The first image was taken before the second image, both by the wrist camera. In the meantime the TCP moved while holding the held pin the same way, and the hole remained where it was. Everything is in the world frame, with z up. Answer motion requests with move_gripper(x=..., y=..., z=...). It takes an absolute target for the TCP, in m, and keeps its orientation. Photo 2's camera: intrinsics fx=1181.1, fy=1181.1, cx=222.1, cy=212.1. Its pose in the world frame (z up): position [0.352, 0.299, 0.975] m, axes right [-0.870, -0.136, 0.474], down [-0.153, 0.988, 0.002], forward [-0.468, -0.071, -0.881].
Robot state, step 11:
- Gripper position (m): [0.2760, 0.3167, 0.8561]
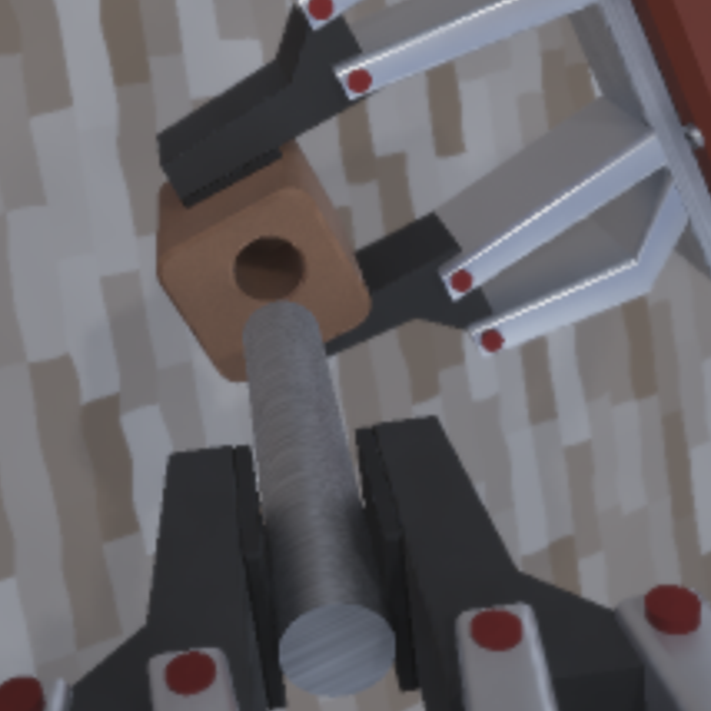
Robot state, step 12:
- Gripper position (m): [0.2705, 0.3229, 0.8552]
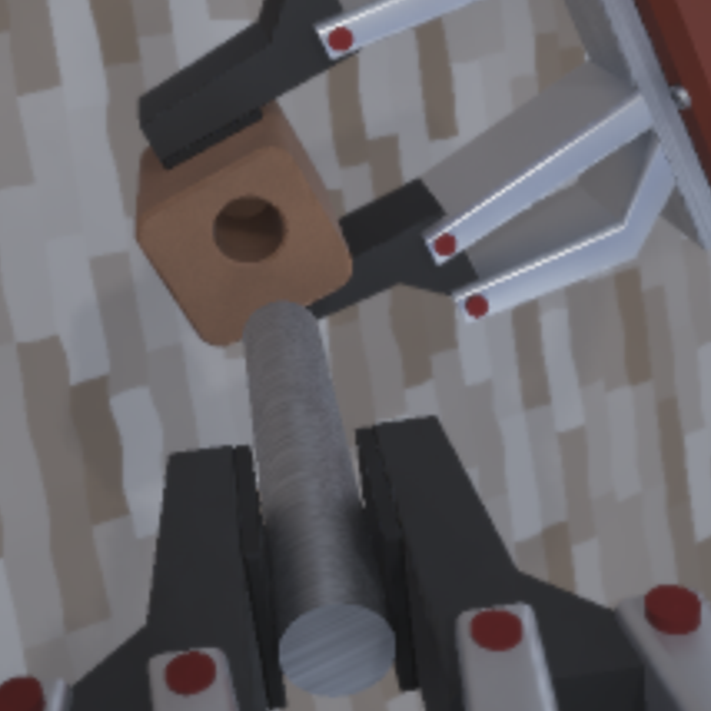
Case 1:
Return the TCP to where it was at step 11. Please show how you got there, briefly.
Now at [0.2705, 0.3229, 0.8552]
Move by [0.0055, -0.0062, 0.0009]
x: 0.2705 + 0.0055 = 0.2760
y: 0.3229 - 0.0062 = 0.3167
z: 0.8552 + 0.0009 = 0.8561
So: move_gripper(x=0.2760, y=0.3167, z=0.8561)
